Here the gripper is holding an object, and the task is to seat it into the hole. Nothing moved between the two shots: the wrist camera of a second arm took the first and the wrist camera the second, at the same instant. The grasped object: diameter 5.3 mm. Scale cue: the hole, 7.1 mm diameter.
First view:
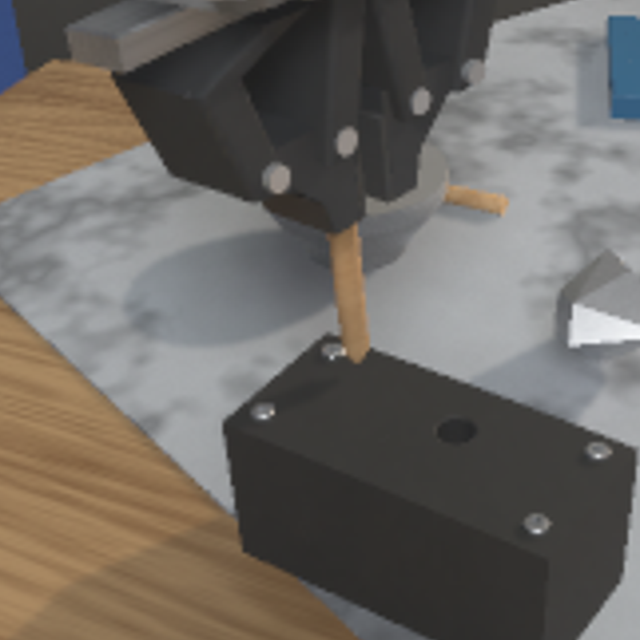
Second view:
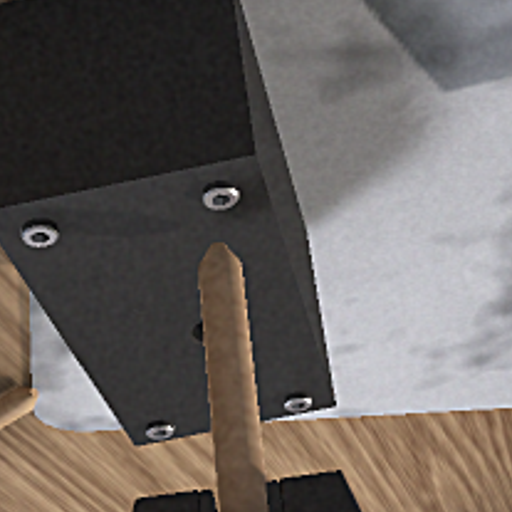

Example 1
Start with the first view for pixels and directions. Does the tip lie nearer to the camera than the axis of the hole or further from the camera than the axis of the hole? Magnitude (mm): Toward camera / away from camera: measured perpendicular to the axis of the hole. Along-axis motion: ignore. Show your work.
The first view: tip at (357, 359), hole at (456, 429)
The second view: tip at (217, 246), hole at (217, 332)
Let g be the gap along the axis, d the offset away from the first view's camera, and s the offset to the right in the first view
s ≈ -17.7 mm
In the first view it looks 13.4 mm out along the axis: 0.77 g + 0.64 d + 0.03 s = 13.4
In the second view it looks -10.4 mm out along the axis: 0.87 g - 0.35 d + 0.36 s = -10.4
Solving: g = 2.8 mm, d = 18.4 mm
Final answer: 18.4 mm further
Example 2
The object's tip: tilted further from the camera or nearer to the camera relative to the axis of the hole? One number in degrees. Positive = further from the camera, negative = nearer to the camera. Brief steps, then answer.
If it were straight, the object would be seen about 54° from end-on
It's seen about 55° from end-on
Its rear end leans 55 - 54 = 1° further from the camera, so its tip points nearer to the camera
Final answer: -1
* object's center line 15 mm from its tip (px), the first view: (349, 293)
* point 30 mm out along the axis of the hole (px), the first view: (455, 291)
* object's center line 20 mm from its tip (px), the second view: (232, 389)
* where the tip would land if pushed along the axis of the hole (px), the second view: (215, 228)
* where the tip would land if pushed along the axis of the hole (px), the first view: (358, 371)
